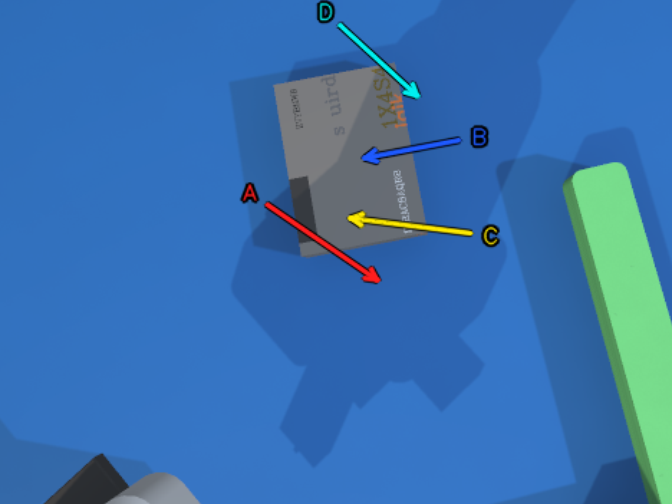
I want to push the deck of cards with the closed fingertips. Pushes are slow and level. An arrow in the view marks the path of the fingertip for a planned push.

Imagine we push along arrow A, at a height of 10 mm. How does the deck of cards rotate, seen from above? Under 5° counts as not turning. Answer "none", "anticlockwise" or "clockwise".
anticlockwise
